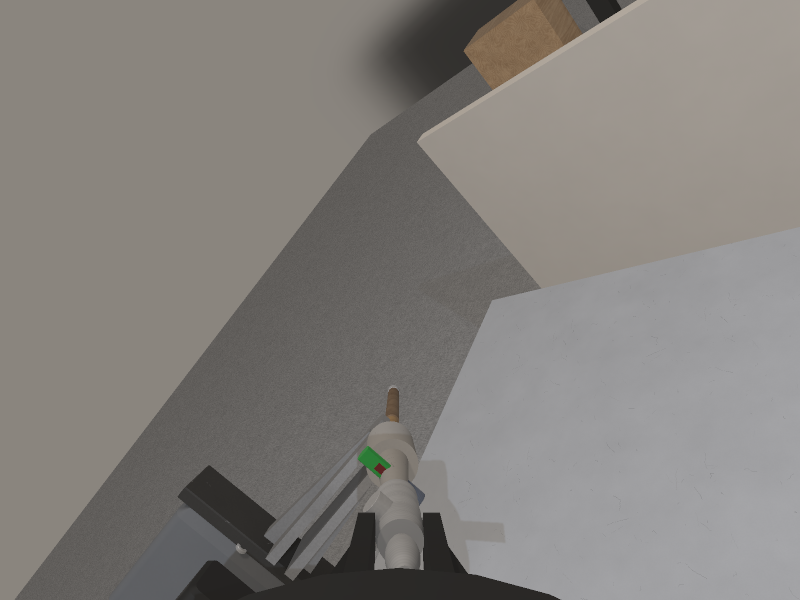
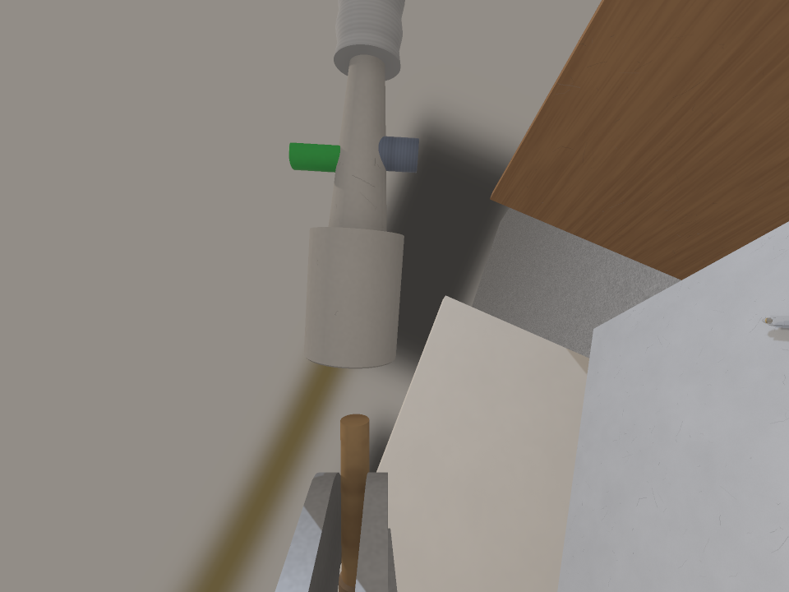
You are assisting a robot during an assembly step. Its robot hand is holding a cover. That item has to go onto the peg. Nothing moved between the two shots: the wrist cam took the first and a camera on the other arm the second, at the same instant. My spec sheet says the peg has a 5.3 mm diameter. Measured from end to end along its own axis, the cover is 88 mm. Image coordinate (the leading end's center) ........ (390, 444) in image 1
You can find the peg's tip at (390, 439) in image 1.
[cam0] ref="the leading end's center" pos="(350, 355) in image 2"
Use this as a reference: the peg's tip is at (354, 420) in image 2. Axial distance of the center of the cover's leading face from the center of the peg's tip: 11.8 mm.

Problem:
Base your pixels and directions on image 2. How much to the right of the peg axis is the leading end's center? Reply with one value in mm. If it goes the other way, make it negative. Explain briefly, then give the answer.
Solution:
Leading end at (350, 355), peg at (354, 420)
Gap along the axis ≈ 11.8 mm
Pushed straight on, it lands at (350, 417)
Its miss has a component of 4.1 px to the left
Scale that way ≈ 5.47 px/mm
Offset = 4.1 / 5.47 = 0.7 mm
Answer: -0.7
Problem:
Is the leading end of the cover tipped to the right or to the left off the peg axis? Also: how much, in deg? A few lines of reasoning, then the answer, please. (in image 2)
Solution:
Leading end at (350, 355)
50 mm back along its center line: (367, 68)
If it were straight, that would be at (348, 67)
The difference has a component of 18.2 px to the right
At about 5.92 px/mm, that's 18.2 / 5.92 = 3.1 mm
Its rear end leans asin(3.1 / 50) = 4° that way, so its leading end points to the left
Answer: Left, 4 degrees
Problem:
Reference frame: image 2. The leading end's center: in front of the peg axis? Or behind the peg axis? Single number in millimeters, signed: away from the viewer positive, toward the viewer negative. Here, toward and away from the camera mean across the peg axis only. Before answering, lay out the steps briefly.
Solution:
Image 2: leading end at (350, 355), peg at (354, 420)
Image 1: leading end at (390, 444), peg at (390, 439)
Let g be the gap along the axis, d the offset away from image 2's camera, and s the offset to the right in image 2
s ≈ -0.8 mm
In image 2 it looks 11.1 mm out along the axis: 0.91 g + 0.41 d = 11.1
In image 1 it looks 1.6 mm out along the axis: 0.24 g - 0.85 d + 0.47 s = 1.6
Solving: g = 11.8 mm, d = 1.0 mm
Answer: 1.0
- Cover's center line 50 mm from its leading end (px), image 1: (396, 499)
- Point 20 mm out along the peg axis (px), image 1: (389, 453)
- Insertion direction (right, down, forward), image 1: [0.00, 0.01, 1.00]
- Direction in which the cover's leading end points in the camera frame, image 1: [-0.05, -0.03, 1.00]
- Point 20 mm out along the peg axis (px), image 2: (354, 311)
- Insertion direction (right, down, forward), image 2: [-0.01, 1.00, 0.09]
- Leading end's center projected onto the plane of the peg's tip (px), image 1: (390, 436)
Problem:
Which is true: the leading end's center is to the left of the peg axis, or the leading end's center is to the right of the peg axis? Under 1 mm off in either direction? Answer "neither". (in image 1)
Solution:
neither
